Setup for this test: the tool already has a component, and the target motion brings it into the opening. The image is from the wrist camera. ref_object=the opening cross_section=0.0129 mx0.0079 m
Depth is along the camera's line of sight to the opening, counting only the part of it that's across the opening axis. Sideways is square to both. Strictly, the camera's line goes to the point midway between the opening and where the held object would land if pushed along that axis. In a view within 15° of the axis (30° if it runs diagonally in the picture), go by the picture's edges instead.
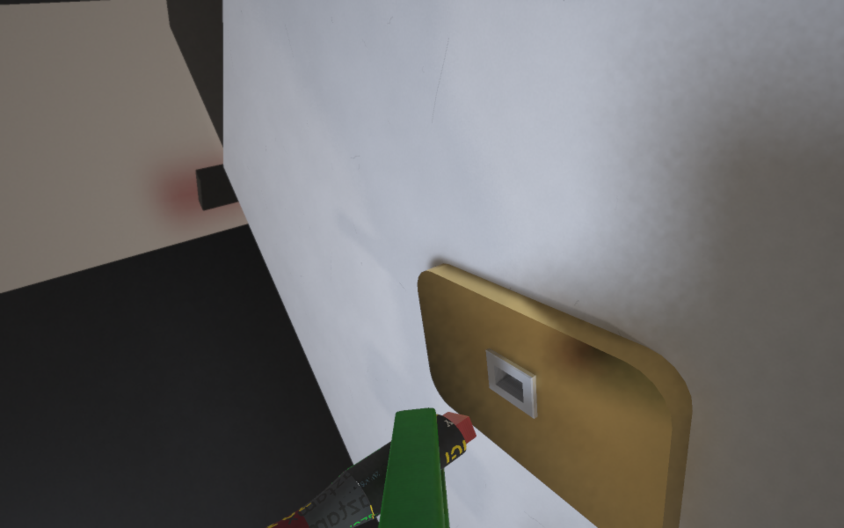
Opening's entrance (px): [508, 383]
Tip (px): [462, 423]
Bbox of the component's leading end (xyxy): [449, 411, 476, 435]
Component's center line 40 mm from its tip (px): [344, 503]
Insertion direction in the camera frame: [0.82, -0.32, 0.48]
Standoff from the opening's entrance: 21.0 mm
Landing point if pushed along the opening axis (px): [513, 391]

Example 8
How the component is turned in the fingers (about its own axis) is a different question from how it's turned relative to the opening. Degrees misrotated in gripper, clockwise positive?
-24°

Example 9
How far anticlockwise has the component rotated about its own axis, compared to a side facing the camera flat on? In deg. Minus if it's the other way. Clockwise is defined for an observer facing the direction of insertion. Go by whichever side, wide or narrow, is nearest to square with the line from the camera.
-24

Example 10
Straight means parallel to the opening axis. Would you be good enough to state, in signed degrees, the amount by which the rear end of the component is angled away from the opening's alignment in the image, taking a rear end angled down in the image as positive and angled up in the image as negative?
+2°

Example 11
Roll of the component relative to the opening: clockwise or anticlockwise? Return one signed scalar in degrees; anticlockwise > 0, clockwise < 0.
24

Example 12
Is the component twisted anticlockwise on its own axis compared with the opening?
Yes
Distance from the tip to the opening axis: 2.8 mm
